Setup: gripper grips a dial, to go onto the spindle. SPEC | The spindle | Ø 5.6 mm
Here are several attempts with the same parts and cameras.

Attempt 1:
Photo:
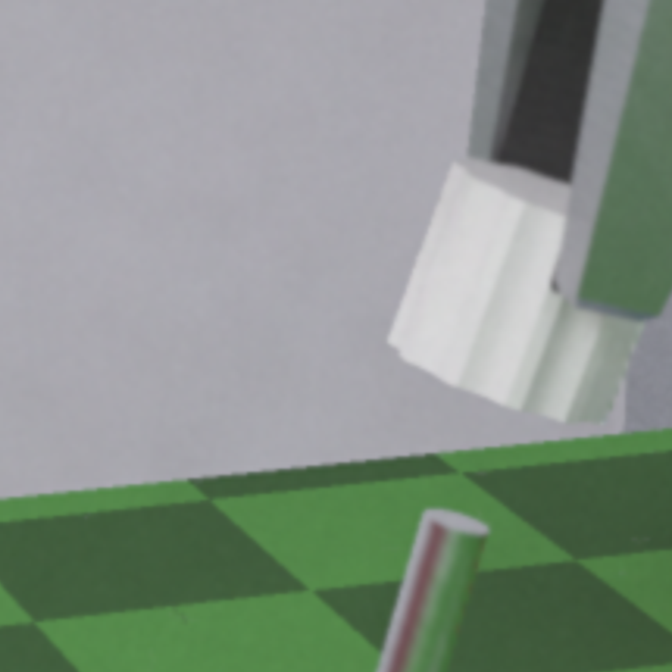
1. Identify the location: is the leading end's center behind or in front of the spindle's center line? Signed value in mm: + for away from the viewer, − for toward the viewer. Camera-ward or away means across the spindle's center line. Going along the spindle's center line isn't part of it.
0.0
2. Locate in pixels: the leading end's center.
[497, 379]
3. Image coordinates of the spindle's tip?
[456, 521]
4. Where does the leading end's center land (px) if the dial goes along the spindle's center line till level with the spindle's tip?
[455, 521]
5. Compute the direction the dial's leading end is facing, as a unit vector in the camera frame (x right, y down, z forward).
[-0.31, 0.93, 0.21]

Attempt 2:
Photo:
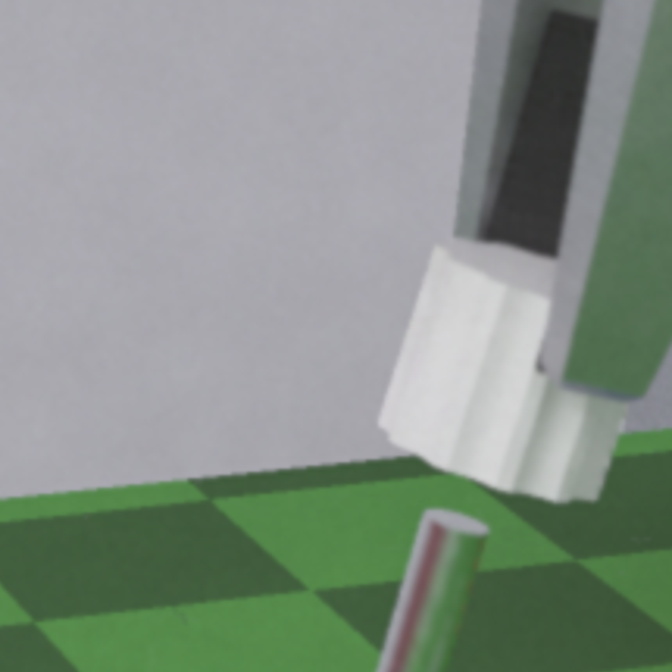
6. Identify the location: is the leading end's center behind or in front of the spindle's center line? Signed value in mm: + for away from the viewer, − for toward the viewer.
0.4
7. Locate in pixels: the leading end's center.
[488, 458]
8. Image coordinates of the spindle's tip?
[456, 521]
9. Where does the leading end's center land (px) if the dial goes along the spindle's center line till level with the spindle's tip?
[468, 524]
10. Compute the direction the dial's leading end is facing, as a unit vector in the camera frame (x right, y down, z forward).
[-0.28, 0.93, 0.22]

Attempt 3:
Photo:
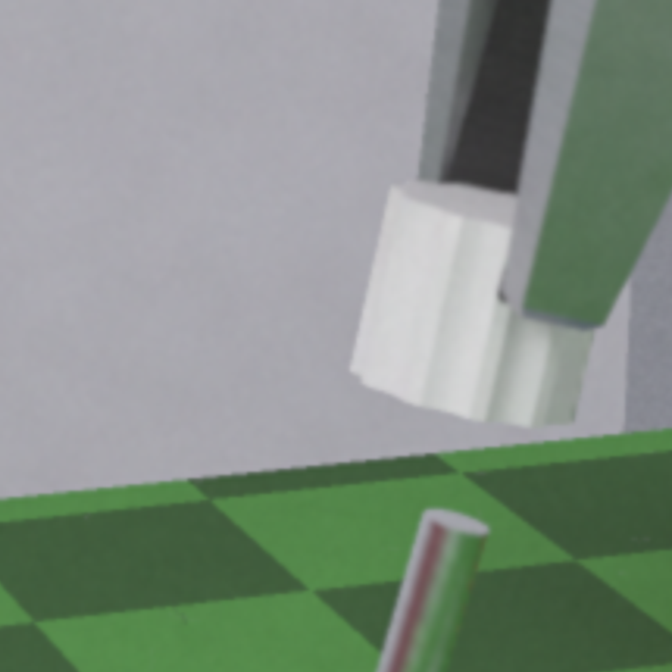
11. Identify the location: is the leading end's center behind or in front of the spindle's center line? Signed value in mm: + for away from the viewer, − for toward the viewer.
3.4
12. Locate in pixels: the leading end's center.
[462, 394]
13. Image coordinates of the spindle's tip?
[456, 521]
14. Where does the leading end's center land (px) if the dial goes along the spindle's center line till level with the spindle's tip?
[430, 503]
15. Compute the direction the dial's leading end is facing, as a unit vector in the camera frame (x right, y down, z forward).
[-0.19, 0.96, 0.20]

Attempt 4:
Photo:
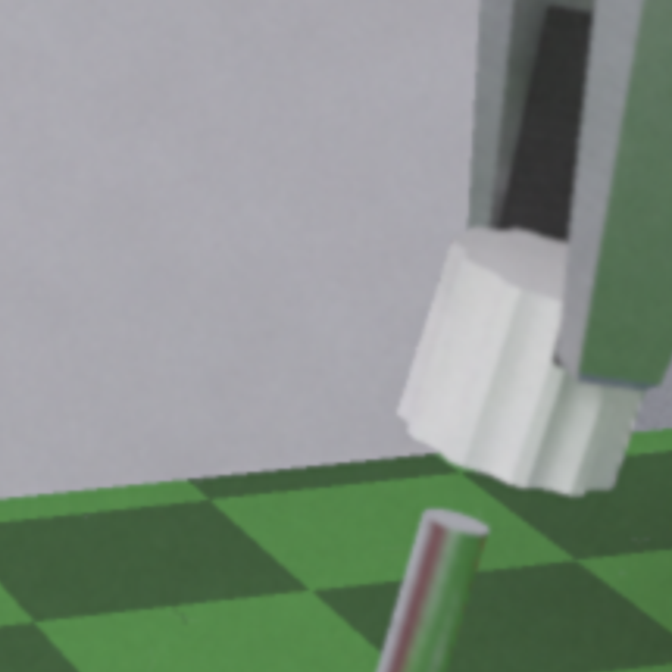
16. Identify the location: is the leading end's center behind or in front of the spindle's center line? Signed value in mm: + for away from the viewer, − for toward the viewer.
6.9
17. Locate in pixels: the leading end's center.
[506, 445]
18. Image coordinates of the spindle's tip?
[456, 521]
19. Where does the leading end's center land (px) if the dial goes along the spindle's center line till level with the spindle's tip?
[487, 510]
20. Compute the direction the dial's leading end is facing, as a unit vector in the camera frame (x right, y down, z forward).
[-0.26, 0.91, 0.31]

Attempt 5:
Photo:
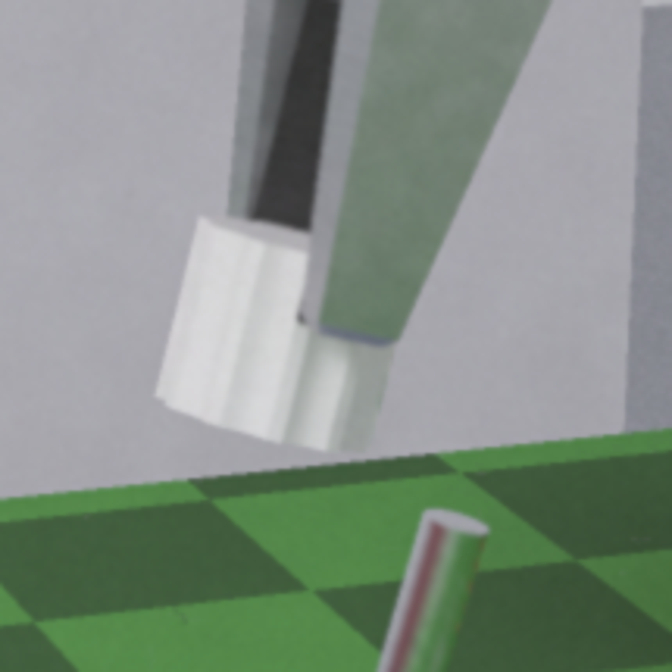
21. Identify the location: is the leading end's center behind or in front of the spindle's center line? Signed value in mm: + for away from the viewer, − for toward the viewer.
10.2
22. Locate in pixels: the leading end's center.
[263, 422]
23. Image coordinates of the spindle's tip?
[456, 521]
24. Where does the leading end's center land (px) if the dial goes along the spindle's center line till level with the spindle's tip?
[260, 434]
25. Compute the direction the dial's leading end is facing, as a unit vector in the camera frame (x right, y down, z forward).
[-0.23, 0.96, 0.13]
